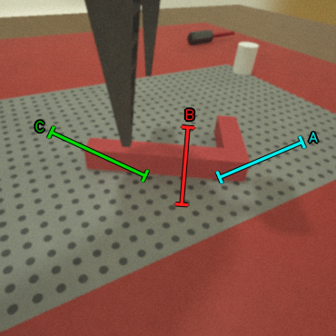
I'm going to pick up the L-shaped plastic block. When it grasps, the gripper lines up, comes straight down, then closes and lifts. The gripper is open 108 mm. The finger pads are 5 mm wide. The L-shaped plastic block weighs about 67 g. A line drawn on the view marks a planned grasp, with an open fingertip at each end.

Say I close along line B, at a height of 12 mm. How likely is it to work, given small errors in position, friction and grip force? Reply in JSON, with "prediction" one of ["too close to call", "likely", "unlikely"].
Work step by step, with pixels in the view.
Open fingertips: (181, 204) and (188, 127)
Way in: clear.
The fingers overlap it by 8 mm from their tips.
Width at the pads: 18 mm
Once gripped, the pads press on it head-on.
Weight: about 67 g
Center of mass: (186, 152), 12 mm horizontally from the middle of where it's gripped
The pads can hold that.
Answer: {"prediction": "likely"}
